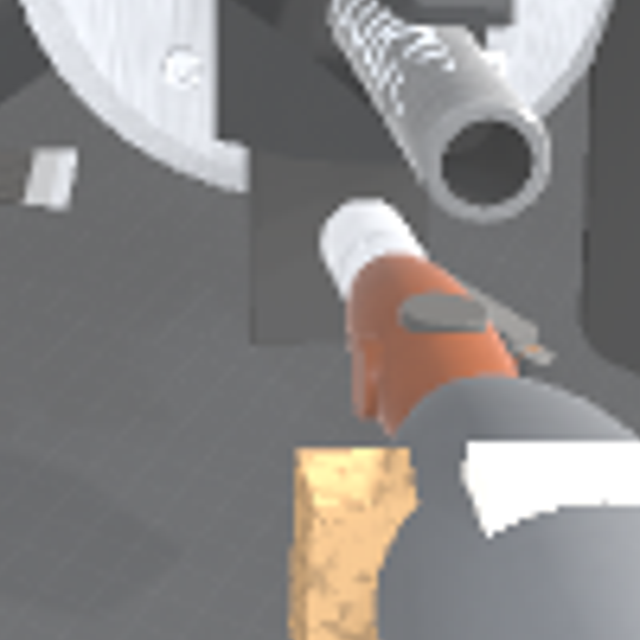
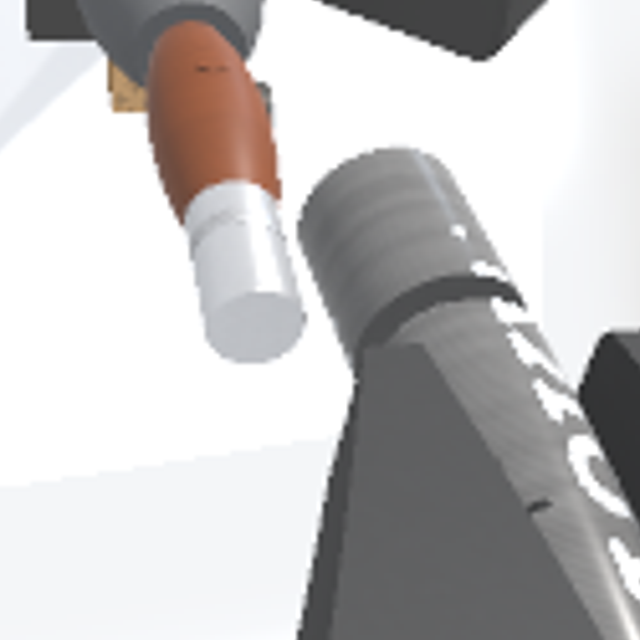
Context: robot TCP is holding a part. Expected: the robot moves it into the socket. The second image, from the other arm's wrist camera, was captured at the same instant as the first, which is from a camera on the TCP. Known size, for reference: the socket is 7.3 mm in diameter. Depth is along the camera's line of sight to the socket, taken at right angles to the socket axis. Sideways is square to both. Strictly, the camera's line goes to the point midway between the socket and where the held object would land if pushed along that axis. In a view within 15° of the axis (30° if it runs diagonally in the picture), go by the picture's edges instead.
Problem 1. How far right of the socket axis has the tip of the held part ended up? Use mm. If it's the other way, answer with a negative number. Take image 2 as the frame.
-9.8
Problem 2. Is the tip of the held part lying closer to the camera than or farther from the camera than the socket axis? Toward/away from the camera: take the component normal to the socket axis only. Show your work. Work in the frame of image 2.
Image 2: leading end at x=256, y=328, socket at x=377, y=213
Image 1: leading end at x=364, y=239, socket at x=487, y=163
Let g be the gap along the axis, d the offset away from image 2's camera, and s the offset to the right in image 2
s ≈ -9.8 mm
In image 2 it looks -3.1 mm out along the axis: 0.69 g - 0.72 d - 0.07 s = -3.1
In image 1 it looks -11.3 mm across the axis (right is positive): -0.47 d + 0.88 s = -11.3
Solving: g = 0.5 mm, d = 5.7 mm
Answer: Farther
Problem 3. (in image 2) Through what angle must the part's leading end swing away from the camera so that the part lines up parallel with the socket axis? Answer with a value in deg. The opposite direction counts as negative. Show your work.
Leading end at x=256, y=328
30 mm back along its center line: x=196, y=80
If it were straight, that would be at x=162, y=78
The difference has a component of 14.6 px farther from the camera
At about 10.12 px/mm, that's 14.6 / 10.12 = 1.4 mm
Its tail end leans asin(1.4 / 30) = 3° that way, so its leading end points closer to the camera
Answer: 3
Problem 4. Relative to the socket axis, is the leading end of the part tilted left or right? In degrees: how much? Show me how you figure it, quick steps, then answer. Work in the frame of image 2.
Leading end at x=256, y=328
30 mm back along its center line: x=196, y=80
If it were straight, that would be at x=162, y=78
The difference has a component of 29.4 px right
At about 12.09 px/mm, that's 29.4 / 12.09 = 2.4 mm
Its tail end leans asin(2.4 / 30) = 5° that way, so its leading end points left
Answer: Left, 5°
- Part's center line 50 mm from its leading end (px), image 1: x=549, y=601
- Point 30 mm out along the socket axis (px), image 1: x=614, y=365
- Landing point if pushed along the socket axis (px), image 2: x=257, y=333
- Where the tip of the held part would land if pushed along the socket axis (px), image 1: x=363, y=237
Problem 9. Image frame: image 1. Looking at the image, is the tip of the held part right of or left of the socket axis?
Left
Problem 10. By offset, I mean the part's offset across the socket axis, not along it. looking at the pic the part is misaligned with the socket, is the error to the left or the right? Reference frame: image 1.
to the left
